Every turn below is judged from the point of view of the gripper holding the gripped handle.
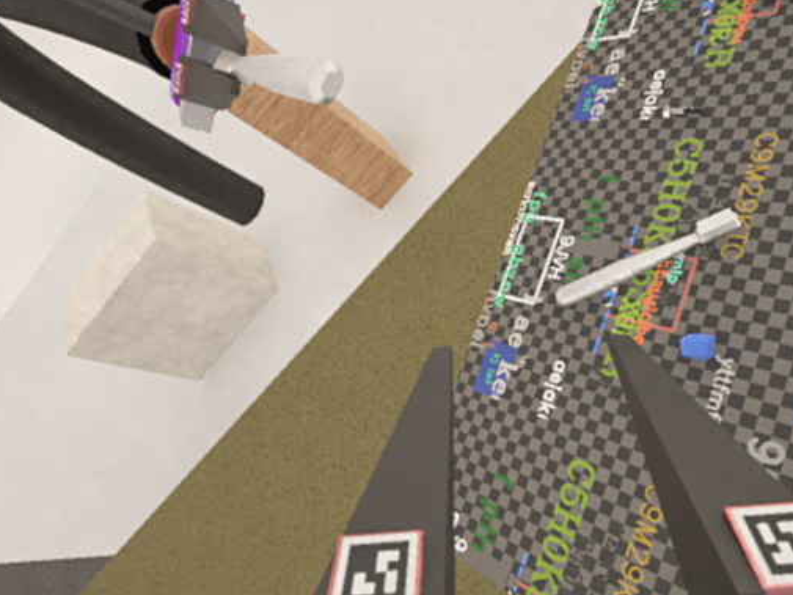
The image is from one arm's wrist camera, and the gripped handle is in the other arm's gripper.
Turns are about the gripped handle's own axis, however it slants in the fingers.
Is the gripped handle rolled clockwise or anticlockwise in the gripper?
Anticlockwise
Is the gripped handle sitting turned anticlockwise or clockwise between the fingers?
Anticlockwise
